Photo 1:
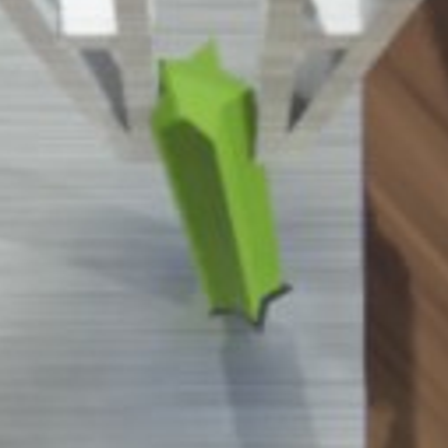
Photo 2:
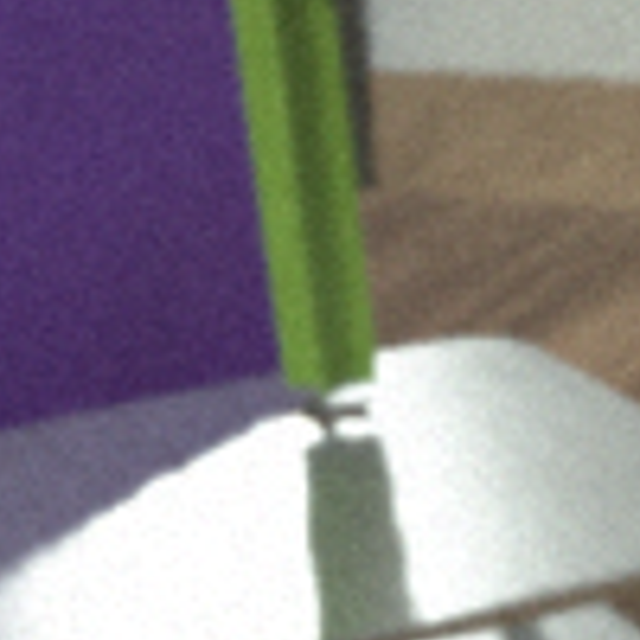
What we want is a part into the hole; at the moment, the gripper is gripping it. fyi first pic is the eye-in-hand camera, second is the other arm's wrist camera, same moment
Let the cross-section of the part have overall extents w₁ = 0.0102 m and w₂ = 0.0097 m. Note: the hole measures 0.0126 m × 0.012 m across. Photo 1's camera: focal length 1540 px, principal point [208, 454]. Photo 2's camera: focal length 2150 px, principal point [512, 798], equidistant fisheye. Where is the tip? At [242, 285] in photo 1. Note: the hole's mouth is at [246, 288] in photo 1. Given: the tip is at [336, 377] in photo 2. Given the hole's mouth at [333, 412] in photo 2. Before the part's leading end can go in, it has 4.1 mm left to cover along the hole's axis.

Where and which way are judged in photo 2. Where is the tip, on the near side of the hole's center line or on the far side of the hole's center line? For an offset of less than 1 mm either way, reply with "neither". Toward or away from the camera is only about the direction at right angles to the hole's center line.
neither
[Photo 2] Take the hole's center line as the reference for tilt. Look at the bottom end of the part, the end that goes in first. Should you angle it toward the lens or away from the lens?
toward
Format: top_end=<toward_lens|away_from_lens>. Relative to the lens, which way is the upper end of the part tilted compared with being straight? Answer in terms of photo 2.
top_end=toward_lens
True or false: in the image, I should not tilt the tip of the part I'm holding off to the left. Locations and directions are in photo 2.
False
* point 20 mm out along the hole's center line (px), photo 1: [250, 258]
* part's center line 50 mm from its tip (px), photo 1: [208, 142]
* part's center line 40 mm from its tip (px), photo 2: [288, 20]
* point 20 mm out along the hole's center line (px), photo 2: [322, 233]
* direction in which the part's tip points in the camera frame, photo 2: [0.08, 0.79, 0.61]
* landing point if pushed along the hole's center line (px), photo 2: [338, 413]
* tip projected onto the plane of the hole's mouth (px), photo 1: [241, 291]
